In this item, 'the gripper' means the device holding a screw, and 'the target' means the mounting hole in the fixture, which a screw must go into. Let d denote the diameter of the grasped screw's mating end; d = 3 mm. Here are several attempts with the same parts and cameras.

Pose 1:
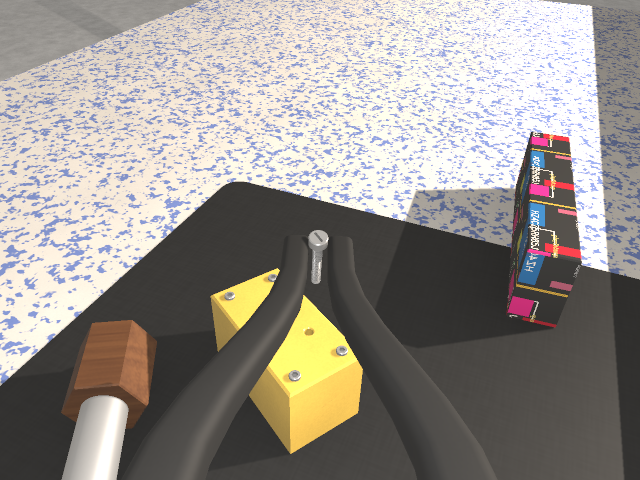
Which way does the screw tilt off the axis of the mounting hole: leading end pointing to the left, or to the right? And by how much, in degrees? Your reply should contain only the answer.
Left, 1.0°

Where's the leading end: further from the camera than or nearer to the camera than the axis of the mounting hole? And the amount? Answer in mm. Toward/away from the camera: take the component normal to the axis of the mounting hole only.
Nearer, 4.2 mm
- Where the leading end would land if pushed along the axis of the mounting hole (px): (314, 340)

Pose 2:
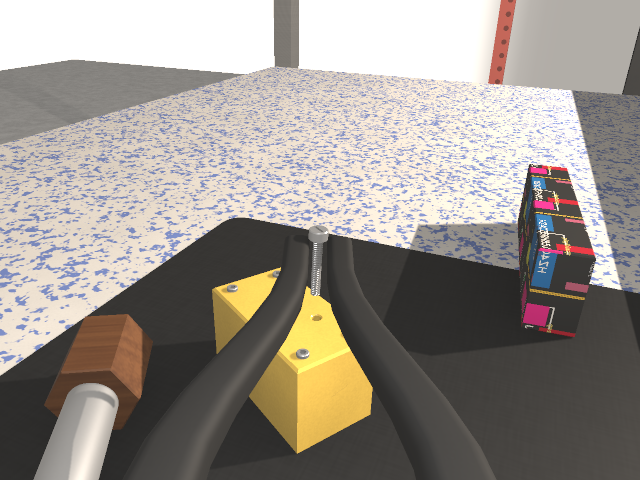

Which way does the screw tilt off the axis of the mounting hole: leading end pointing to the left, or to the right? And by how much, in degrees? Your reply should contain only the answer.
Left, 1.6°

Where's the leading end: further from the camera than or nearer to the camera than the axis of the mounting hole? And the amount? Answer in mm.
Nearer, 8.9 mm
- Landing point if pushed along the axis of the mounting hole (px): (314, 333)

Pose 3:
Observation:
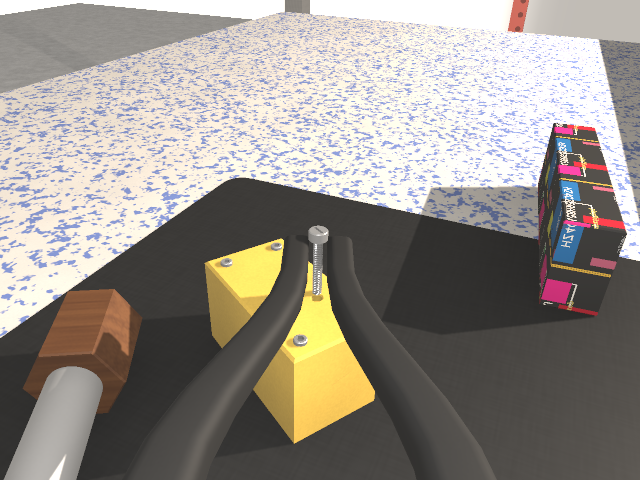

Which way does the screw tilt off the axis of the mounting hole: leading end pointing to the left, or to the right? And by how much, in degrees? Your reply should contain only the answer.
0.0°

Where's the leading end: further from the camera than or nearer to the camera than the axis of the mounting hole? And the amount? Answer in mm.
Further, 2.4 mm
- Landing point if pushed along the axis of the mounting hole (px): (316, 292)

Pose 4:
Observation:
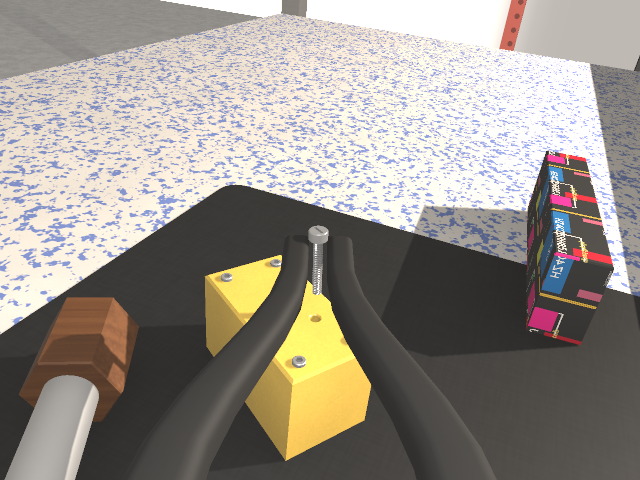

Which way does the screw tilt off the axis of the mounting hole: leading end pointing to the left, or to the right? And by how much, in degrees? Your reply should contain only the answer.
Right, 3.8°

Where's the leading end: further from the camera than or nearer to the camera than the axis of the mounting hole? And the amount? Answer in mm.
Further, 2.8 mm
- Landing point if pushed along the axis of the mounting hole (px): (314, 312)

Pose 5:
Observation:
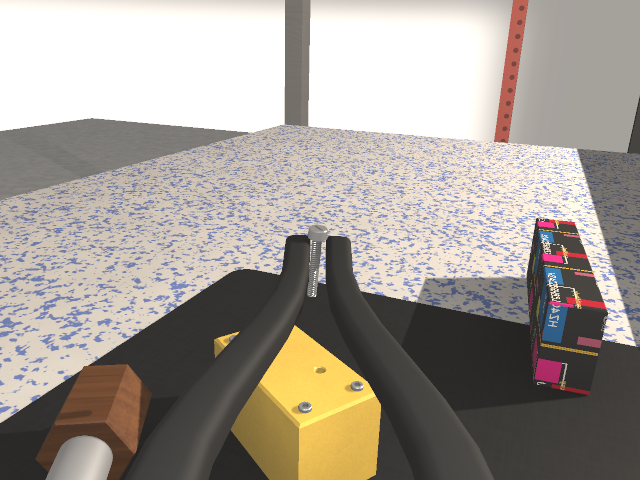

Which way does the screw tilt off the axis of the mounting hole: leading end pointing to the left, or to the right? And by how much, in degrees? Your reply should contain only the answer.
Left, 3.9°

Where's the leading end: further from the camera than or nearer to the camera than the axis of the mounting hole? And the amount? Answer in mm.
Nearer, 1.0 mm
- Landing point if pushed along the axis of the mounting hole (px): (309, 371)
